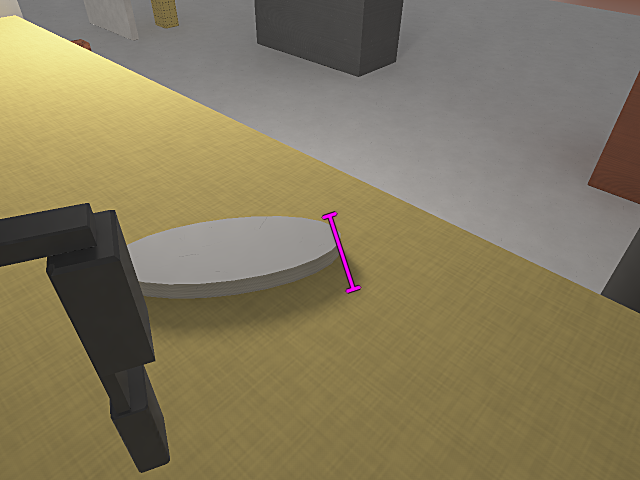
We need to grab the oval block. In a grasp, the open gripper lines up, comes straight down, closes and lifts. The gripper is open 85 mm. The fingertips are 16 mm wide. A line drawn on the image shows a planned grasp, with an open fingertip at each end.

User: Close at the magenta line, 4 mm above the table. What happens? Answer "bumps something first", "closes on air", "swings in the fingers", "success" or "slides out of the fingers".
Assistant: slides out of the fingers
